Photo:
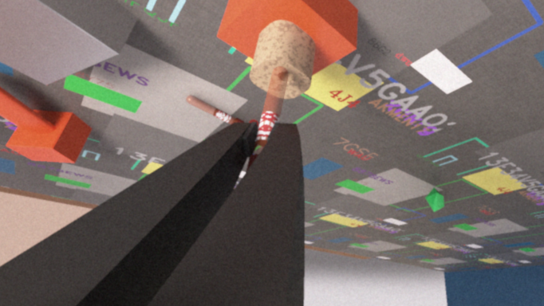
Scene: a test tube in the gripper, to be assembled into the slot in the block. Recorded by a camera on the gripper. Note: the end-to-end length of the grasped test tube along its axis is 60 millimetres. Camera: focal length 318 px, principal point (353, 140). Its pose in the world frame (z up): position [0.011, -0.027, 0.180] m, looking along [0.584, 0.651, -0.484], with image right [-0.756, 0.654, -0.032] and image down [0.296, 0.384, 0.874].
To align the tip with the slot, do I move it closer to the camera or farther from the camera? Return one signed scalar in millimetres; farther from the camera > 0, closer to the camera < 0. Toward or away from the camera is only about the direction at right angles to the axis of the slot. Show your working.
Tip at (281, 68), slot at (286, 77)
Gap along the axis ≈ 1.8 mm
Pushed straight in, it lands at (282, 65)
Its miss has a component of 10.4 px closer to the camera
Scale that way ≈ 1.19 px/mm
Offset = 10.4 / 1.19 = 8.7 mm
Final answer: 8.7
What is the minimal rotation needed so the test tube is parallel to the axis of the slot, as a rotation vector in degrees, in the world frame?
[0, -3, 0]
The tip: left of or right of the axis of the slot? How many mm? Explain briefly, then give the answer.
Tip at (281, 68), slot at (286, 77)
Gap along the axis ≈ 1.8 mm
Pushed straight in, it lands at (282, 65)
Its miss has a component of 5.9 px left
Scale that way ≈ 1.91 px/mm
Offset = 5.9 / 1.91 = 3.1 mm
Final answer: left, 3.1 mm
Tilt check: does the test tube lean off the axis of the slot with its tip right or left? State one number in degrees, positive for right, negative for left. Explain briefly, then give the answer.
Tip at (281, 68)
30 mm back along its center line: (270, 116)
If it were straight, that would be at (273, 116)
The difference has a component of 2.1 px left
At about 2.15 px/mm, that's 2.1 / 2.15 = 1.0 mm
Its rear end leans asin(1.0 / 30) = 2° that way, so its tip points right
Final answer: 2
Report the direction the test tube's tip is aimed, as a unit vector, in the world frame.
[-0.05, 0.01, -1.00]
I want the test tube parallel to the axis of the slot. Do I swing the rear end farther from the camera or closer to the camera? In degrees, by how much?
closer, 2°
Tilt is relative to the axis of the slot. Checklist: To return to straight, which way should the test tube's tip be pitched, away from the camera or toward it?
The tip should be pitched 2° away from the camera.
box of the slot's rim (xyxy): [278, 71, 294, 82]
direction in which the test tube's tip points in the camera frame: [0.07, -0.88, 0.46]
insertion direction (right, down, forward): [0.03, -0.87, 0.48]
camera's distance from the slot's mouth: 18.4 cm
